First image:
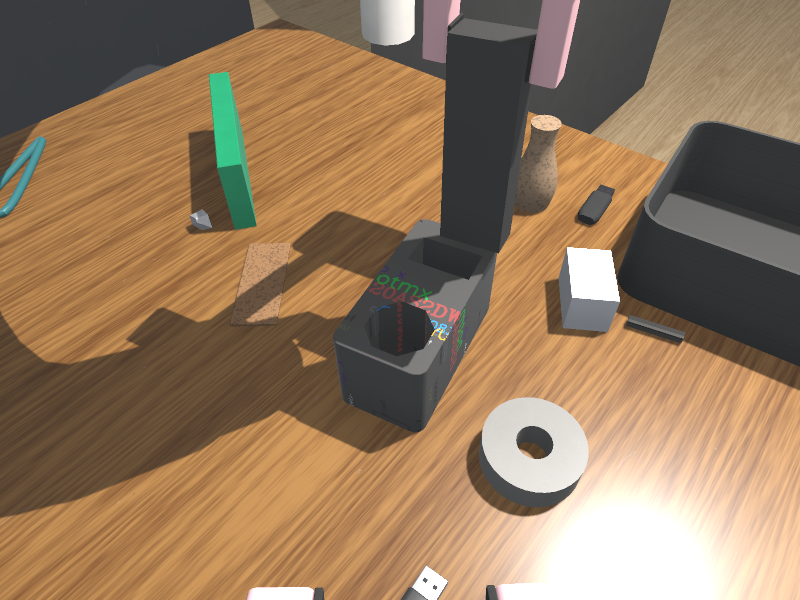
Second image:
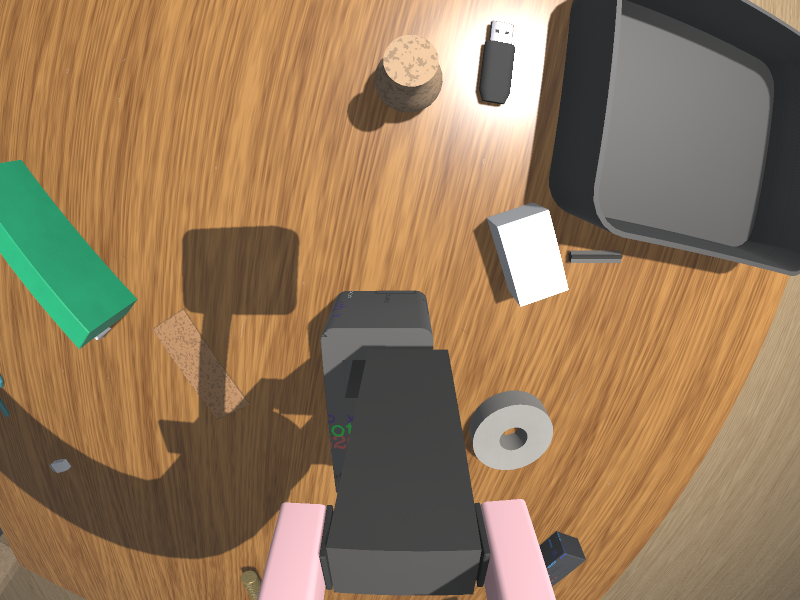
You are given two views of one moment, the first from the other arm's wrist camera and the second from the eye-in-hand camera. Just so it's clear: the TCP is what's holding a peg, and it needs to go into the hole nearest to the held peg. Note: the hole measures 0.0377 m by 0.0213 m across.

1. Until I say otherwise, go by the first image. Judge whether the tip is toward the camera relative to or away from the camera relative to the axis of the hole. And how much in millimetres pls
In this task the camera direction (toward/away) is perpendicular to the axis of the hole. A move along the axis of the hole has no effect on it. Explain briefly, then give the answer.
The first image: tip at [475, 235], hole at [445, 257]
The second image: tip at [408, 368], hole at [382, 379]
Let g be the gap along the axis, d the offset away from the first image's camera, and s the offset to the right in the first image
s ≈ 15.6 mm
In the first image it looks 13.7 mm out along the axis: 0.73 g + 0.68 d - 0.02 s = 13.7
In the second image it looks -5.8 mm out along the axis: 0.5 g - 0.79 d - 0.36 s = -5.8
Solving: g = 11.9 mm, d = 7.8 mm
Answer: 7.8 mm away

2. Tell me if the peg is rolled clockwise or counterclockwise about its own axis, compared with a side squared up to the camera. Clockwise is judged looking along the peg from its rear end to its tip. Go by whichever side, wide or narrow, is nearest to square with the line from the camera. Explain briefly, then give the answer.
Across its tip, its midline runs from [446, 226] to [504, 243]
Square to the camera, that would run from [444, 232] to [506, 237]
So it's rolled about 18° clockwise
Answer: Clockwise

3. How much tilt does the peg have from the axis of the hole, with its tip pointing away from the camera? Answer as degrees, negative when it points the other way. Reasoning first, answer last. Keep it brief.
Tip at [475, 235]
50 mm back along its center line: [482, 157]
If it were straight, that would be at [483, 159]
The difference has a component of 2.0 px away from the camera
At about 1.14 px/mm, that's 2.0 / 1.14 = 1.8 mm
Its rear end leans asin(1.8 / 50) = 2° that way, so its tip points toward the camera
Answer: -2

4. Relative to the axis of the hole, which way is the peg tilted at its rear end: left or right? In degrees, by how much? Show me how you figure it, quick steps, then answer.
Tip at [475, 235]
50 mm back along its center line: [482, 157]
If it were straight, that would be at [483, 159]
The difference has a component of 1.4 px left
At about 2.01 px/mm, that's 1.4 / 2.01 = 0.7 mm
Its rear end leans asin(0.7 / 50) = 1° that way, so its tip points right
Answer: 1° left

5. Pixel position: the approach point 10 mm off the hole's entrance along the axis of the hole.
[446, 244]

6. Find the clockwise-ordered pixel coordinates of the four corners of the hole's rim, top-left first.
[423, 237], [482, 256], [468, 279], [407, 259]

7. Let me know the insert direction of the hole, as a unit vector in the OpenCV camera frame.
[0.01, 0.68, 0.74]

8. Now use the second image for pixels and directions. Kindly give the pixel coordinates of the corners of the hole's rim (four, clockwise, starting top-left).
[342, 359], [421, 360], [421, 398], [344, 397]

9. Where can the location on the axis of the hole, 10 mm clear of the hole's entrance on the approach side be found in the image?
[381, 390]

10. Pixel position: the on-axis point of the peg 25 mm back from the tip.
[407, 396]

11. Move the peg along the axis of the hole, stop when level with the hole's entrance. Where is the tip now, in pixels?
[407, 356]

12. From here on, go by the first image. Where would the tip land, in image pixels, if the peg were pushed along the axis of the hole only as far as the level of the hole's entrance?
[473, 250]
